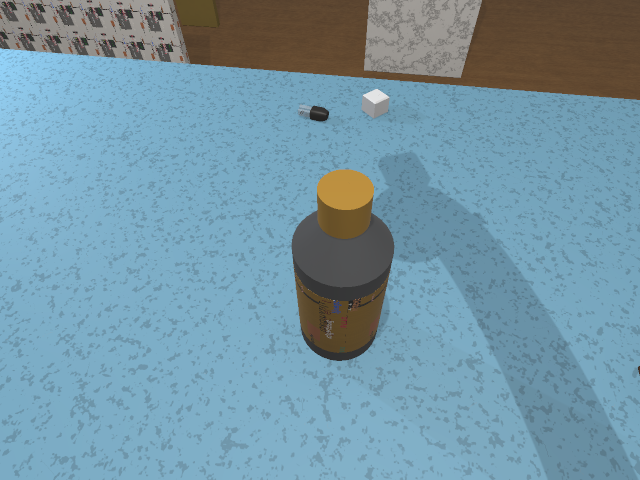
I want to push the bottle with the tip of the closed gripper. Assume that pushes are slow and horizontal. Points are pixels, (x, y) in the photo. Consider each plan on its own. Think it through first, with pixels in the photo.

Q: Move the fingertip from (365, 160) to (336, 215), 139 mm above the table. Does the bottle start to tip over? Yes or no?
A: Center of mass: (340, 281)
The push is 139 mm up, and the edge of the base is 29 mm past the center of mass.
Tipping takes table friction over about 0.2, and most tables have more.
Answer: Yes

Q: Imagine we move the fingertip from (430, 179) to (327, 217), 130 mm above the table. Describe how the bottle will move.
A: Center of mass: (340, 281)
The push is 130 mm up, and the edge of the base is 29 mm past the center of mass.
Tipping takes table friction over about 0.2, and most tables have more.
Answer: It starts to tip over.
